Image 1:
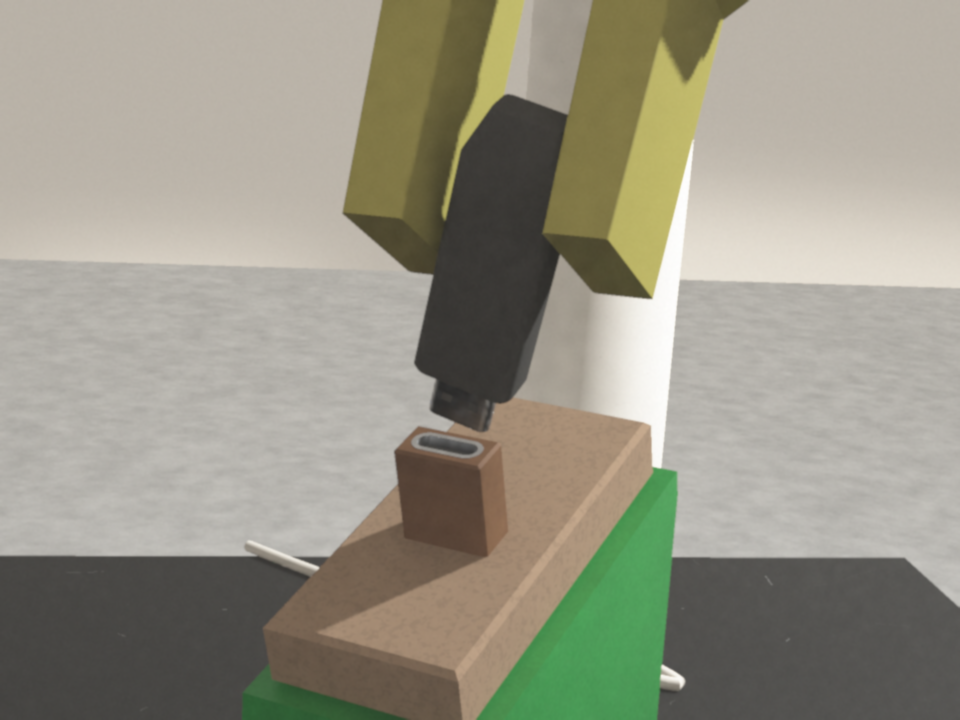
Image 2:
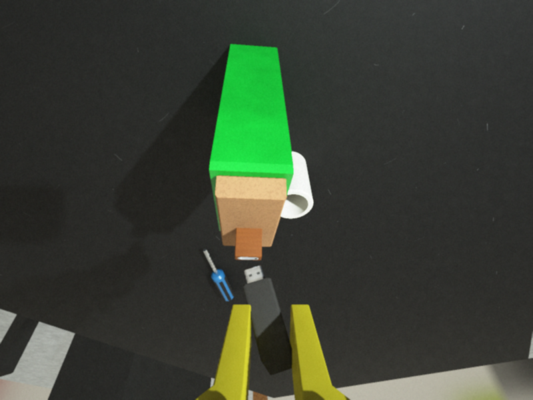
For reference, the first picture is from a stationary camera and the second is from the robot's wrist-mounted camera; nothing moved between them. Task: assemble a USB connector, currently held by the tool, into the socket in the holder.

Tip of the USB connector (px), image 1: (458, 419)
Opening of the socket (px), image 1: (447, 445)
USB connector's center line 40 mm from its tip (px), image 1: (527, 137)
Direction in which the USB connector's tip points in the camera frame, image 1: [-0.20, 0.82, 0.54]
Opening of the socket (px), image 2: (248, 258)
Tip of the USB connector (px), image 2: (252, 268)
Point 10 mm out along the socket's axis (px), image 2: (247, 280)
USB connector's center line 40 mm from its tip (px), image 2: (278, 363)
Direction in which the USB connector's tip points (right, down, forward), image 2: [-0.28, -0.84, 0.46]
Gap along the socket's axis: 5 mm
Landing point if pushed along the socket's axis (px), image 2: (252, 258)
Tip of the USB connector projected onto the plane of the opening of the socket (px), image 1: (461, 449)
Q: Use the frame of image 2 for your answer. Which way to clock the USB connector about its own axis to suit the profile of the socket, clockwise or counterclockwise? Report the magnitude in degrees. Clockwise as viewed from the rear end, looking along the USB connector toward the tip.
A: Clockwise, 4.8°
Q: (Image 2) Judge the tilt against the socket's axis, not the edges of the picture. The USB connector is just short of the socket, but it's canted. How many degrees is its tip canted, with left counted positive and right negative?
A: +16.3°
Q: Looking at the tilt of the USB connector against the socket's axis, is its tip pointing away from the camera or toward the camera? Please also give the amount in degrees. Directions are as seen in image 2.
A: Away, 3.0°
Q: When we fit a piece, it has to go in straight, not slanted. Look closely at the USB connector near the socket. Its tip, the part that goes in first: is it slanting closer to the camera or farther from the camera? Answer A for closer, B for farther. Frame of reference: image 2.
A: B
